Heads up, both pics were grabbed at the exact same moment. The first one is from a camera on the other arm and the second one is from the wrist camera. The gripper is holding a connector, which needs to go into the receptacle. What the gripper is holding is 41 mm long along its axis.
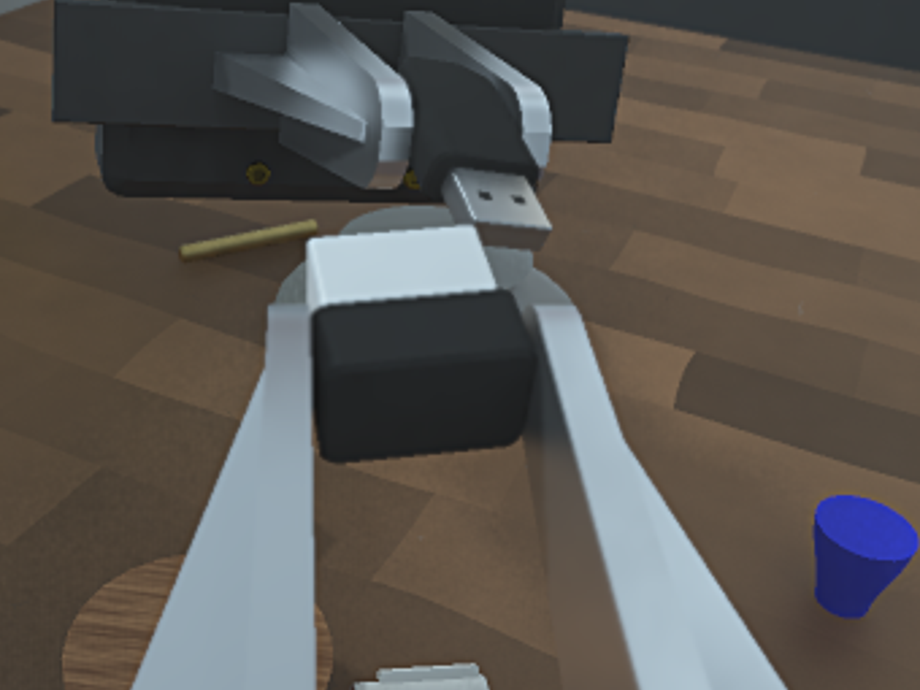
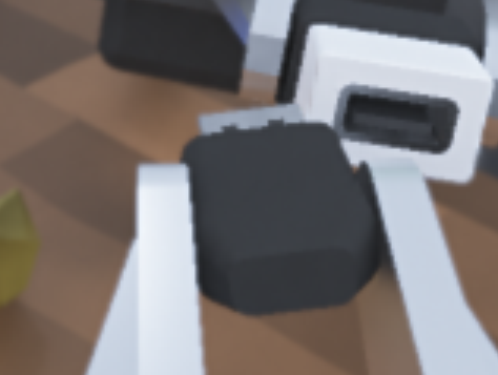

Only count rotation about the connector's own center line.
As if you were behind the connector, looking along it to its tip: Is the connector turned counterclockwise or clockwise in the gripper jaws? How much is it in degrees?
counterclockwise, 6°

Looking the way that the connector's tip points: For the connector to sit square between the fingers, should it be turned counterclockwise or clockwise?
clockwise
